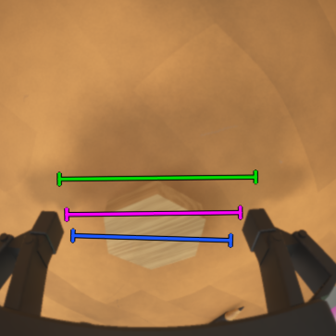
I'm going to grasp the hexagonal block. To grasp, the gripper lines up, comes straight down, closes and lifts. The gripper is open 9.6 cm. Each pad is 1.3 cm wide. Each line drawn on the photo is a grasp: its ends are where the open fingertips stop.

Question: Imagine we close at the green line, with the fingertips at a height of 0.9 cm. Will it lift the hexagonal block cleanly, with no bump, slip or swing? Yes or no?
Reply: No
